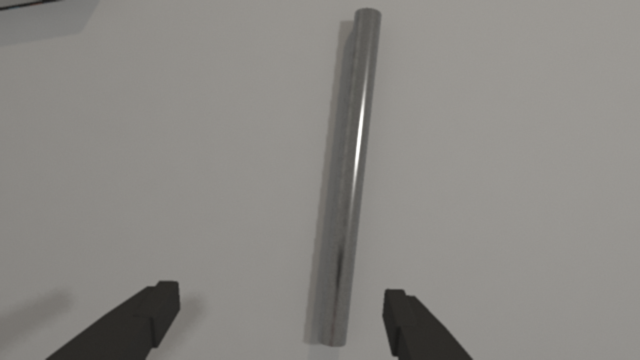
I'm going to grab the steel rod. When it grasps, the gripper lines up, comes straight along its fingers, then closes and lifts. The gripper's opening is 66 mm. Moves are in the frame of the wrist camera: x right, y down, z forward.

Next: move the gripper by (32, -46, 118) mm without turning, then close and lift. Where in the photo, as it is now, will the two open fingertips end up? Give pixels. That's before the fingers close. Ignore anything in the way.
(298, 166) and (402, 170)

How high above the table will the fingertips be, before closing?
8 mm

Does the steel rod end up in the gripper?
Yes.
